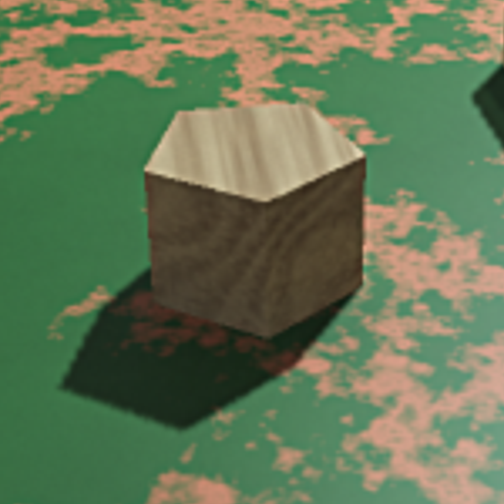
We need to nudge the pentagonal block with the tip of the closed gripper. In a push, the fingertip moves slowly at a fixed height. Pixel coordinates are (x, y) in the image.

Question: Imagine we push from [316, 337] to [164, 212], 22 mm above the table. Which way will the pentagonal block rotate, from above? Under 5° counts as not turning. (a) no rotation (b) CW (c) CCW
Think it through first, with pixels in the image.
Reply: In the image, it goes mostly left.
The center of mass is at [253, 213]. Projected to the push's height, it's at [252, 191].
The push's line passes below the center of mass.
Pushing left, below the center of mass, turns it clockwise.
Answer: b
